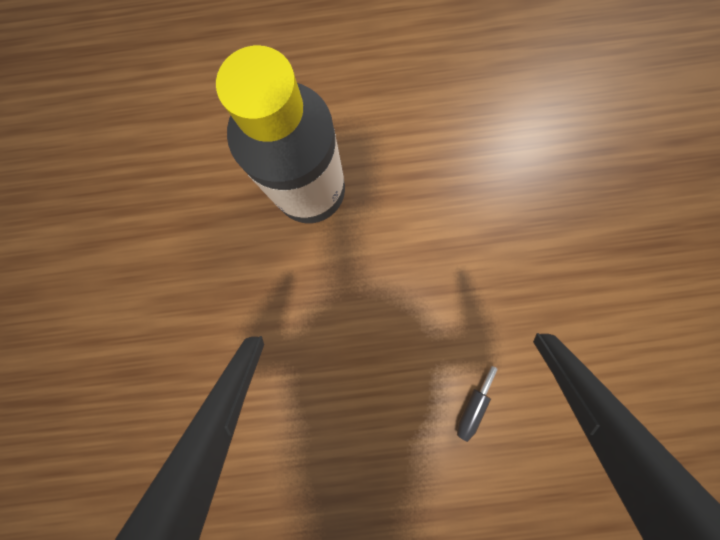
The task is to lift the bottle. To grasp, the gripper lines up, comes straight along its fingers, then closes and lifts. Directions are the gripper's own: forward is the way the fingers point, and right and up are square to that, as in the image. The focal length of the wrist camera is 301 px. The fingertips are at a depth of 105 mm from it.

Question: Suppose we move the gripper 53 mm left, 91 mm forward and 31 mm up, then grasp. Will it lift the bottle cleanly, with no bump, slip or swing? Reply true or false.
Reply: true

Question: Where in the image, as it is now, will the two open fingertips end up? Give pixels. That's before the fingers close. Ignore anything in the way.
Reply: [201, 177] and [372, 173]

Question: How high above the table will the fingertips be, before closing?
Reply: 42 mm

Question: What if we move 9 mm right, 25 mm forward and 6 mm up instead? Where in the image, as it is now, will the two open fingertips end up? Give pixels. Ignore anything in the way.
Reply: [297, 283] and [531, 279]

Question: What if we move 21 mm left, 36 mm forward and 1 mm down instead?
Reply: [238, 283] and [447, 280]

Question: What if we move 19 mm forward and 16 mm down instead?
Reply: [282, 333] and [502, 330]

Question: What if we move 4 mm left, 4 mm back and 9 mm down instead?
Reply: [255, 366] and [520, 364]
